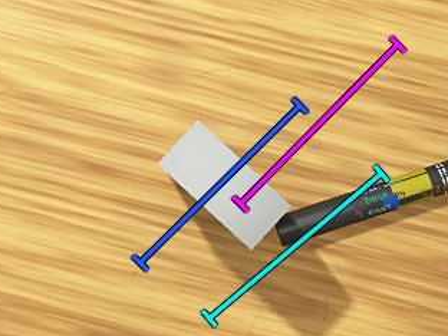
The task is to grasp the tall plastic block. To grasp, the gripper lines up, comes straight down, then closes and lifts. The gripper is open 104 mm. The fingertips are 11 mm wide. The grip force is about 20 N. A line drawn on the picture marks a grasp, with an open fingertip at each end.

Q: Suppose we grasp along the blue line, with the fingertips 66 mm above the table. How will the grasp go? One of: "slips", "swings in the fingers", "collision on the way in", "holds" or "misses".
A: holds
